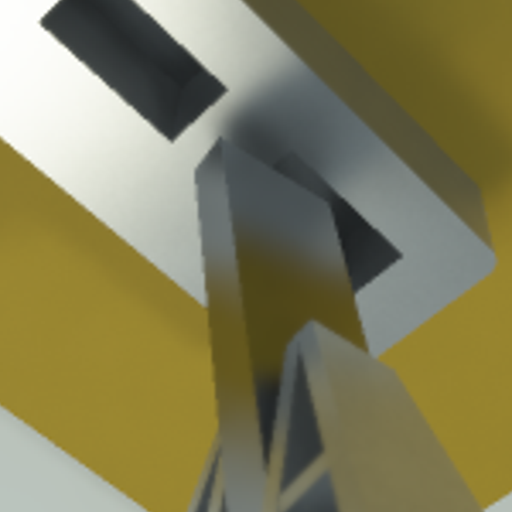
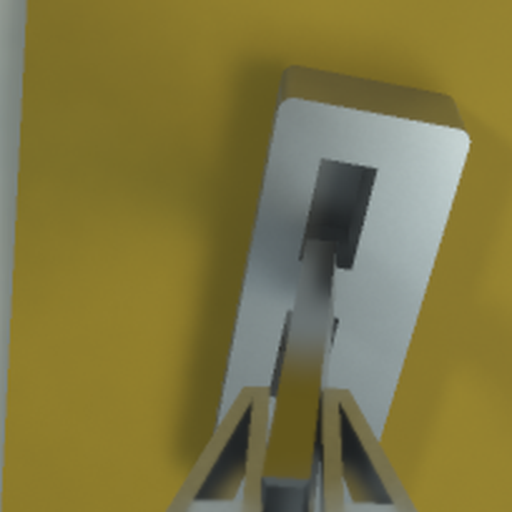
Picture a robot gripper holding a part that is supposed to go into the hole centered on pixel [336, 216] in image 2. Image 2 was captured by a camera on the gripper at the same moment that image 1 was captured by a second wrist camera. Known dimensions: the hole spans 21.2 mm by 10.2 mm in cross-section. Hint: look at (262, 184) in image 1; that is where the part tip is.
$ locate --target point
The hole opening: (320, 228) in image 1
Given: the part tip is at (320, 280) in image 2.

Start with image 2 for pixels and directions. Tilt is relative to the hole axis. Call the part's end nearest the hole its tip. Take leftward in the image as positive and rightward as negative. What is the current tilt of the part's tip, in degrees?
-4°
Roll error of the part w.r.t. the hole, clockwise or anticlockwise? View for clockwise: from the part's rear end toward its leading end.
Anticlockwise
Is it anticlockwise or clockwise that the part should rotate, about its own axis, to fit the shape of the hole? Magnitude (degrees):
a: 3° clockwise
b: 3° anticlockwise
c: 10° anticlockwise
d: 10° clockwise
d
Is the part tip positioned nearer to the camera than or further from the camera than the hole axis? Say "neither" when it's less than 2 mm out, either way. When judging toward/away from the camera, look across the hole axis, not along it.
Further
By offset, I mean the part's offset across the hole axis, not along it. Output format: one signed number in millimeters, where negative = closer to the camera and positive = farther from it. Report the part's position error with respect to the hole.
10.7
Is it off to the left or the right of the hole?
left
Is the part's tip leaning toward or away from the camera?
It's leaning away from the camera.
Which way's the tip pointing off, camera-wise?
Away from the camera.
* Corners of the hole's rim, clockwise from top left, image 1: (234, 199), (291, 149), (404, 255), (346, 300)
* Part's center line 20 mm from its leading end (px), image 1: (278, 271)
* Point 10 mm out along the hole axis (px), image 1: (320, 269)
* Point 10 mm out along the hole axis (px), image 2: (338, 242)
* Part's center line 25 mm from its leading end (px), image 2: (310, 349)
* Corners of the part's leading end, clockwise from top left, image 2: (310, 241), (333, 242), (330, 317), (308, 316)
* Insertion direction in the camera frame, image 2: [0.00, -0.48, 0.88]
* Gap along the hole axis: 4.4 mm
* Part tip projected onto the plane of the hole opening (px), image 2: (320, 268)
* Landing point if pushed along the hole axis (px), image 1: (263, 167)
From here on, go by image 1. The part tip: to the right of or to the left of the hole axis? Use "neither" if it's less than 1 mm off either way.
Left
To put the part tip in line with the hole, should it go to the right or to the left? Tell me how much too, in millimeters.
7.4 mm right
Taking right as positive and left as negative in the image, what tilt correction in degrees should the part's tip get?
7°
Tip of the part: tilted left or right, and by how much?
Left by 7°
